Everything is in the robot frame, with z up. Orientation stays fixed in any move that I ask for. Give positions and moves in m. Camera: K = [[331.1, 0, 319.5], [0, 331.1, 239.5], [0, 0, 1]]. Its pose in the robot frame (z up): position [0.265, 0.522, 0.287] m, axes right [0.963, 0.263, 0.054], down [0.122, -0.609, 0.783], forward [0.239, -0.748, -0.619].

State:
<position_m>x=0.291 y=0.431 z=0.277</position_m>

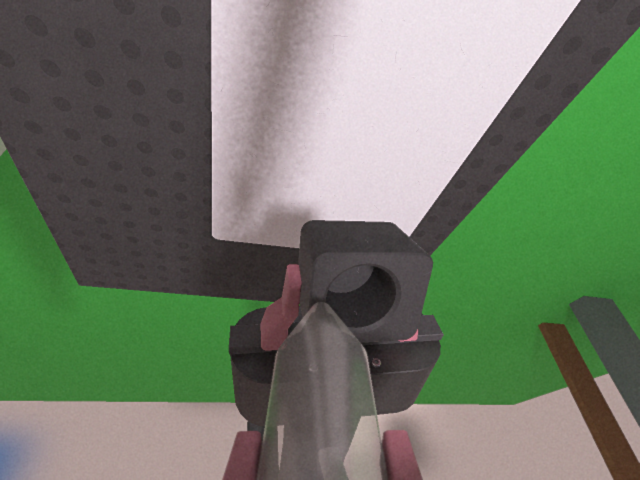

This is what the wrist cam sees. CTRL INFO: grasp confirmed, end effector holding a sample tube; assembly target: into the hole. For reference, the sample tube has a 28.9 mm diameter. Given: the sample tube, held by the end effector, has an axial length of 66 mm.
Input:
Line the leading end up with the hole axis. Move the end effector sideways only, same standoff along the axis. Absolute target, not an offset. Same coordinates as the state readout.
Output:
x=0.309 y=0.433 z=0.276
